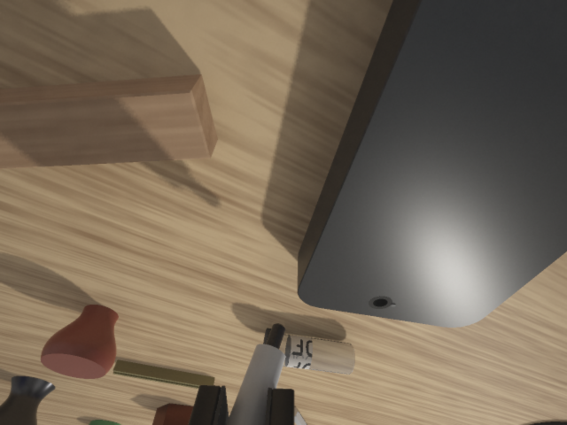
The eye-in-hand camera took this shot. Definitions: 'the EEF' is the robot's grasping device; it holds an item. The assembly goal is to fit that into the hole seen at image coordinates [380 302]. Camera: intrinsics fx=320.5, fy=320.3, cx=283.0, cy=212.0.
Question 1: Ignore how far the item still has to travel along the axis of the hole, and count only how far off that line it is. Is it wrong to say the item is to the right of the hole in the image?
Yes
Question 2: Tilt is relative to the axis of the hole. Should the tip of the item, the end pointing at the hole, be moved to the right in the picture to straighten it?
No
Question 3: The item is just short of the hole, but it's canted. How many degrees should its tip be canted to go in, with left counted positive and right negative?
+15.4°
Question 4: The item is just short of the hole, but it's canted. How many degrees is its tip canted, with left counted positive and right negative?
-15.4°
